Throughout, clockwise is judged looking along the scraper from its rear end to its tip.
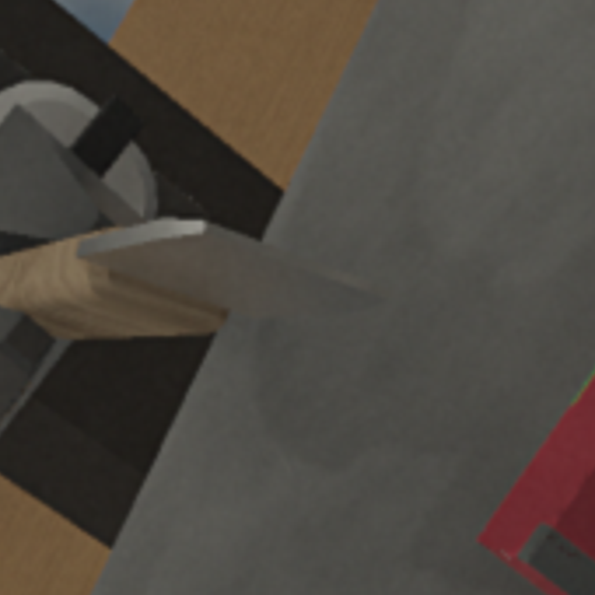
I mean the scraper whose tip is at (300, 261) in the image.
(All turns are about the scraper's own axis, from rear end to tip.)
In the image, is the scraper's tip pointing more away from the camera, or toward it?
toward

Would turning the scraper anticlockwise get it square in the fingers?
yes
